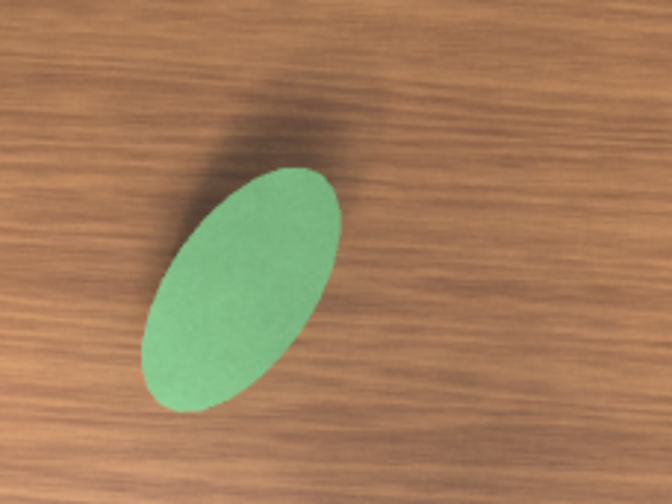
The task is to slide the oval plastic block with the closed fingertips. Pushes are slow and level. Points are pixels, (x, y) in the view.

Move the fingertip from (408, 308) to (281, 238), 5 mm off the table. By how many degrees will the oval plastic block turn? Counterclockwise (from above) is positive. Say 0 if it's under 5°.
19
